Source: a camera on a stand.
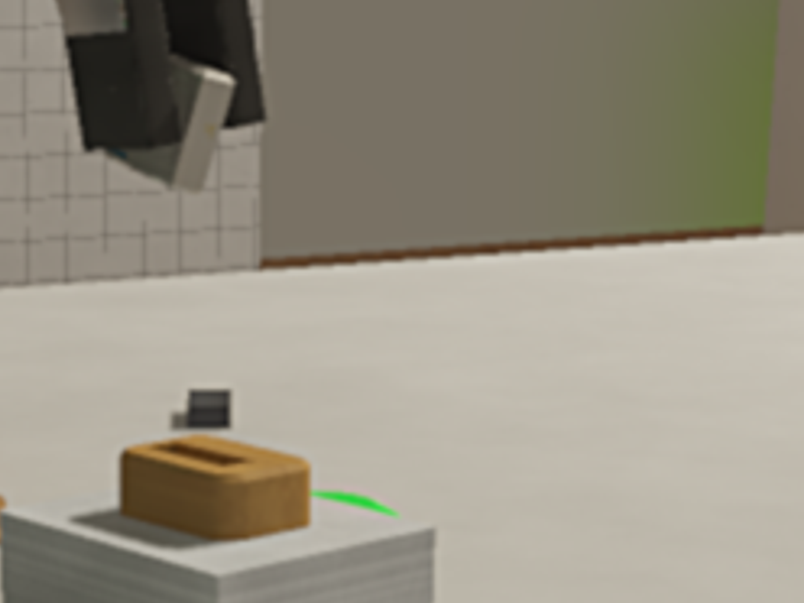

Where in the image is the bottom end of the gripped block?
(151, 177)
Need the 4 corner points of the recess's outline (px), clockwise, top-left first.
(144, 447), (175, 441), (254, 460), (222, 467)
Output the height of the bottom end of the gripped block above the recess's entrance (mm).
58.1
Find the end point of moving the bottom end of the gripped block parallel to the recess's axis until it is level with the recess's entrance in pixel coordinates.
(153, 441)
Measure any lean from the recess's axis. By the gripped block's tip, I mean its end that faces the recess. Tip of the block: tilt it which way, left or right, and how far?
17° to the right
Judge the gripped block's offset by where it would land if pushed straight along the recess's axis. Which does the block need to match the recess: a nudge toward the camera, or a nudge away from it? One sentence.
It needs a nudge toward the camera.
